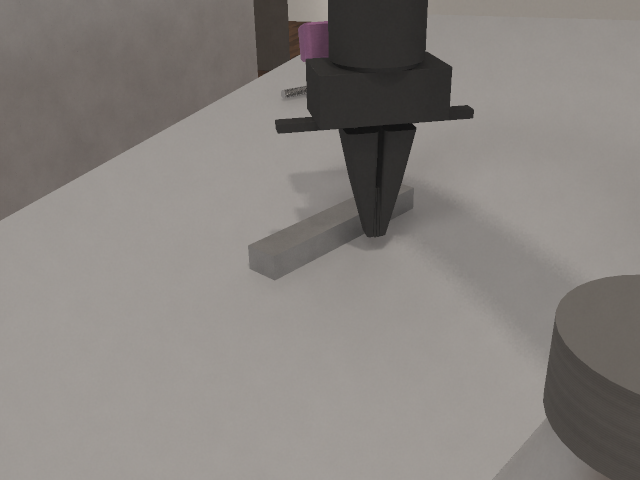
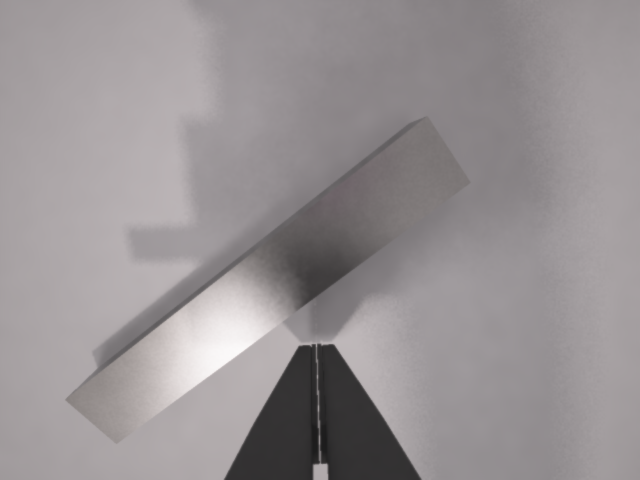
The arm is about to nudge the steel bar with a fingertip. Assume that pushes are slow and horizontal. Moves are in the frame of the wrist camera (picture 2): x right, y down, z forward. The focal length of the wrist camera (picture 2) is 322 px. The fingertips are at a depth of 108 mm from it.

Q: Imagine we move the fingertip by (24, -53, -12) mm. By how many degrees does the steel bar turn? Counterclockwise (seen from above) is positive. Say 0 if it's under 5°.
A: 11

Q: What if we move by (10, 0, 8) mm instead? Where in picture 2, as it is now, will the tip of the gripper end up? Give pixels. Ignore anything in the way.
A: (344, 351)

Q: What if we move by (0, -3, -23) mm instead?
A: (316, 378)
